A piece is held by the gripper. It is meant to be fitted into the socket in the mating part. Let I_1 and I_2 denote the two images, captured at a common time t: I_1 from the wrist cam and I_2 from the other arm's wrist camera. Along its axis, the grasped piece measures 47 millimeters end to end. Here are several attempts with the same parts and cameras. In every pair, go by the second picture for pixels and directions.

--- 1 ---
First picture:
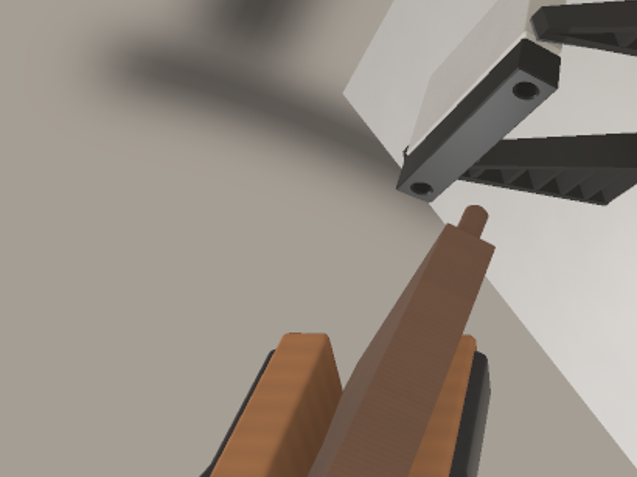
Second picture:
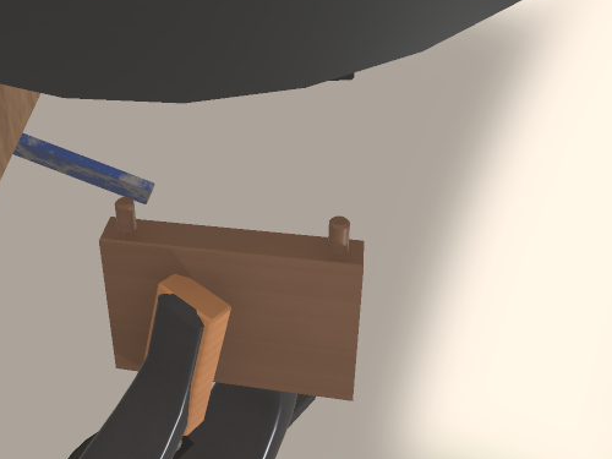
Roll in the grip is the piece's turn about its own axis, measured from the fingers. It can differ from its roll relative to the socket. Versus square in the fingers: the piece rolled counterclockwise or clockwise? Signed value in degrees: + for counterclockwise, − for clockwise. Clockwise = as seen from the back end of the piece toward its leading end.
-27
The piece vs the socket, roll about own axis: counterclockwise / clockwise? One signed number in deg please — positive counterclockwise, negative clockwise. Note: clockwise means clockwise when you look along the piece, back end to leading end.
11
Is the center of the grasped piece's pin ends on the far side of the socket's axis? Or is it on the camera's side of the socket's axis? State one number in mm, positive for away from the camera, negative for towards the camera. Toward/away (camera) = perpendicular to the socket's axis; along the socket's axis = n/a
0.0
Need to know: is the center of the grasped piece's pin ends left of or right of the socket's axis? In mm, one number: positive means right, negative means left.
2.6
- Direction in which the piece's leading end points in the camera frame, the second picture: [-0.05, -0.88, -0.47]
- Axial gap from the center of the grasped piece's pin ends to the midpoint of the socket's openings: 28.0 mm

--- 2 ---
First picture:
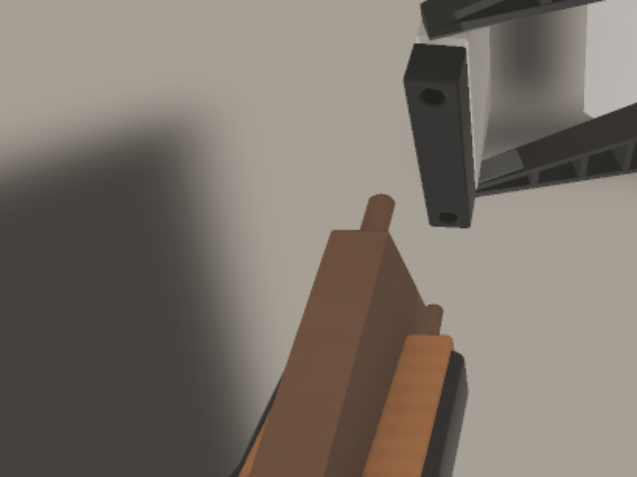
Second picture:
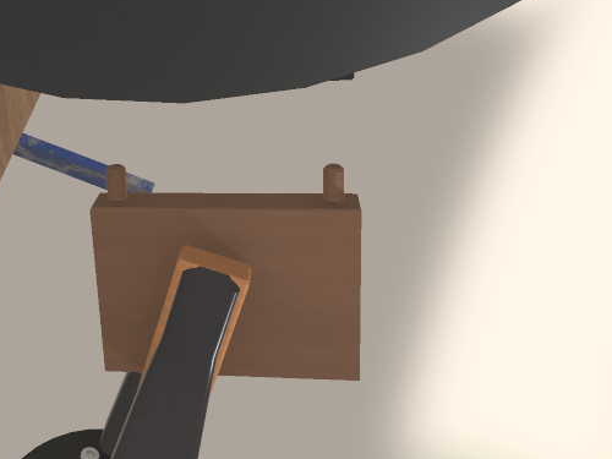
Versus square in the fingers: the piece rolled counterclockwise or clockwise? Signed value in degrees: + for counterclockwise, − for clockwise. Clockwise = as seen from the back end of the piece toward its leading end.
0
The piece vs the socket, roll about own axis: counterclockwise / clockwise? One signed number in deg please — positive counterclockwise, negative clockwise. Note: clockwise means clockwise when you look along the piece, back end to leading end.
6
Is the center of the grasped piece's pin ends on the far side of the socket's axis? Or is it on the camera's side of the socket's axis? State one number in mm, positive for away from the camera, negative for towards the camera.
1.8
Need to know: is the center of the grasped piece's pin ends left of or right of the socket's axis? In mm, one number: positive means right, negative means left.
1.6
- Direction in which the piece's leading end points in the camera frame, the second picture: [-0.05, -0.96, -0.27]
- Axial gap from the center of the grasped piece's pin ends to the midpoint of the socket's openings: 19.0 mm
